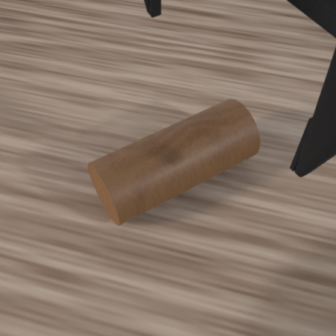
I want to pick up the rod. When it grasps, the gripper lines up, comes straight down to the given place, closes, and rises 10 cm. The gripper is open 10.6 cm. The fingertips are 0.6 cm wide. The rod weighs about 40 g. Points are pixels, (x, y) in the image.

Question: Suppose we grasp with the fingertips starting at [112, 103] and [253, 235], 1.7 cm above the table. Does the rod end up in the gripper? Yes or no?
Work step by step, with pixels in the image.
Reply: Way in: clear.
The fingers overlap it by 1.6 cm from their tips.
Width at the pads: 3.3 cm
Once gripped, the pads press on it about 10° from head-on.
Weight: about 40 g
Center of mass: [175, 159], 0.2 cm horizontally from the middle of where it's gripped
The pads can hold that.
Answer: Yes
